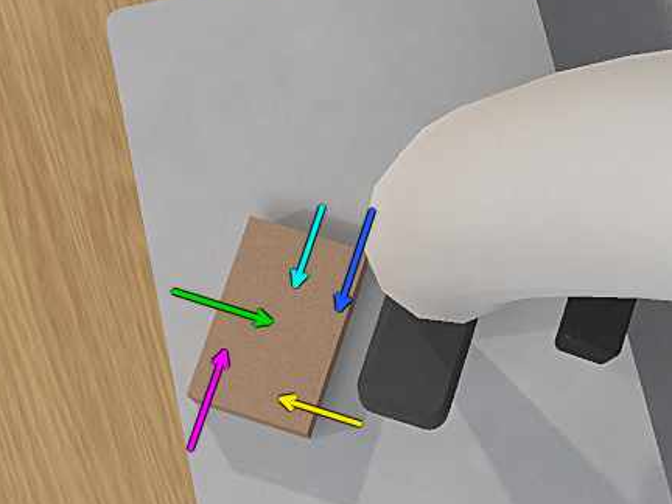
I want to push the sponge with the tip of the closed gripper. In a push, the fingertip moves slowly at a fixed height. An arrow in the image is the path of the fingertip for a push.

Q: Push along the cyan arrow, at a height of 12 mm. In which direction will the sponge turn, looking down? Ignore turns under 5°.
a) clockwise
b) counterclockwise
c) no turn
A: c
